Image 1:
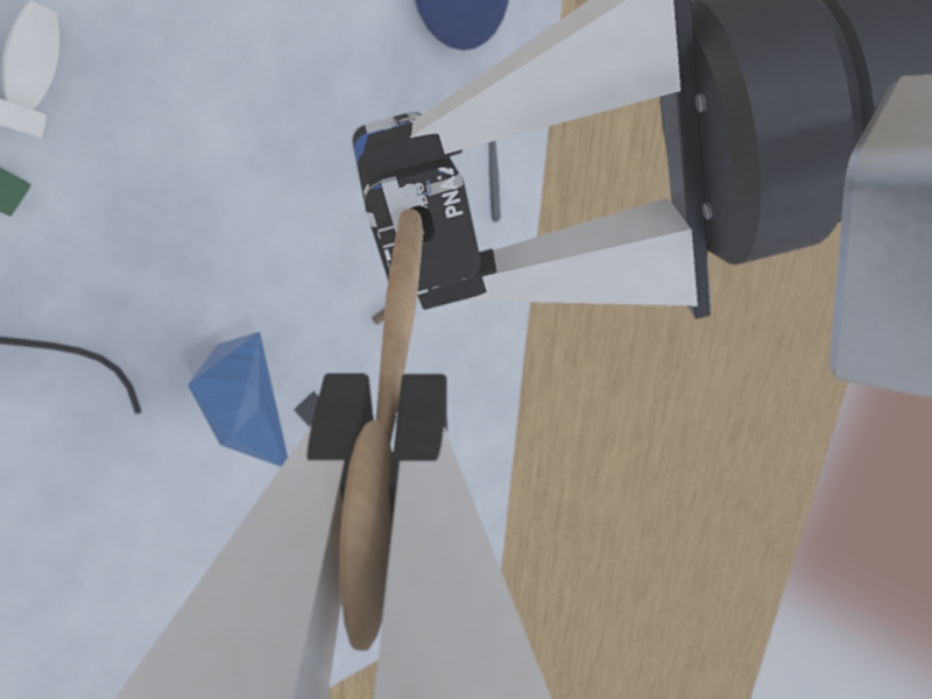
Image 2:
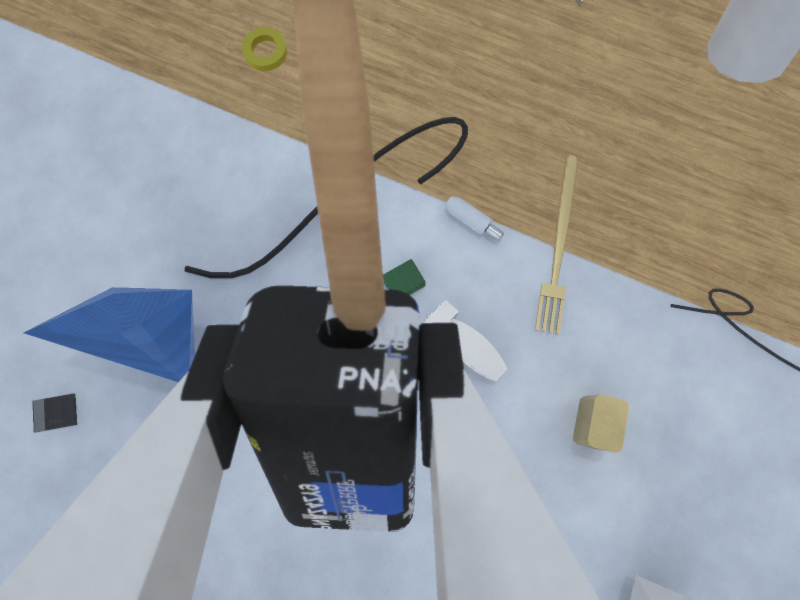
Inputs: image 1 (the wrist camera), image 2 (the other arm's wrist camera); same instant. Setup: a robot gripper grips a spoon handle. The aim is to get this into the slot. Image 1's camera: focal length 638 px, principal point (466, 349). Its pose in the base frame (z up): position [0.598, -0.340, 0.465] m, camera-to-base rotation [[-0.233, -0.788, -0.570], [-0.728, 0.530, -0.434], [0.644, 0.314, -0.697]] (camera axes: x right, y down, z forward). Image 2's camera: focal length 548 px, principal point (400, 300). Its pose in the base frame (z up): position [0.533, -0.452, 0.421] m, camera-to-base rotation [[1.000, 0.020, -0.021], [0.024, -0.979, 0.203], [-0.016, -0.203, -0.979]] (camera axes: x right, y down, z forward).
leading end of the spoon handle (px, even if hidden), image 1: (412, 219)
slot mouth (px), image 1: (419, 224)
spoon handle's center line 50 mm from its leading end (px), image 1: (399, 315)
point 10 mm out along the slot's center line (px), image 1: (424, 237)
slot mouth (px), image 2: (347, 332)
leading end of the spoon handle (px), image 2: (361, 324)
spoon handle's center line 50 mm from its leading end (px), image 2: (332, 80)
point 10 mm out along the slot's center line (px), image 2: (343, 301)
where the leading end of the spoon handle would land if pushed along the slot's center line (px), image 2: (361, 326)
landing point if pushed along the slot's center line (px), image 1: (411, 218)
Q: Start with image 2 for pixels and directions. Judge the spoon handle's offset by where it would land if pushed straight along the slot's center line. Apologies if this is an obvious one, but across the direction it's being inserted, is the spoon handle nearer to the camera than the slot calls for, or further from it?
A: further
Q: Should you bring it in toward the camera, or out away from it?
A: In toward the camera
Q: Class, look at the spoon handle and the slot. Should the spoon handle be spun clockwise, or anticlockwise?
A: anticlockwise
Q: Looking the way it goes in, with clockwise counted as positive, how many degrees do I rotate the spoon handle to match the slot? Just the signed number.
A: -5
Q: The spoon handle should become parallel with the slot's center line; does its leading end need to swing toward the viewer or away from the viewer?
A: away
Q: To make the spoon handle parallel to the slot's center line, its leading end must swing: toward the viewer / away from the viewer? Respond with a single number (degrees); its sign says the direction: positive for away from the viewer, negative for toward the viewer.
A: 13
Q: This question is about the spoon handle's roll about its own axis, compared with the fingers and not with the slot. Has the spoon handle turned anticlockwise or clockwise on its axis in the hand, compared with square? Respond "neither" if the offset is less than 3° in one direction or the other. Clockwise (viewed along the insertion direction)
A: anticlockwise
